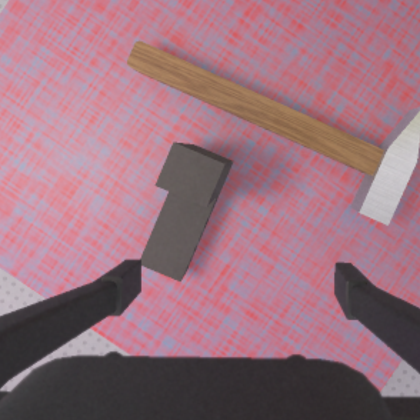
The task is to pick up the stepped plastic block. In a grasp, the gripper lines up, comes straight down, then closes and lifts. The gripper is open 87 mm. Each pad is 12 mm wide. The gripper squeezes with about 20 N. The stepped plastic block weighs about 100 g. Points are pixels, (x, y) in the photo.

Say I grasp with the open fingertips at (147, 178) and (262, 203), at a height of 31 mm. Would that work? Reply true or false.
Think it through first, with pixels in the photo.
Way in: clear.
The fingers overlap it by 31 mm from their tips.
Width at the pads: 38 mm
Once gripped, the pads press on it about 5° from head-on.
Weight: about 100 g
Center of mass: (191, 196), 8 mm horizontally from the middle of where it's gripped
The pads can hold that.
Answer: true
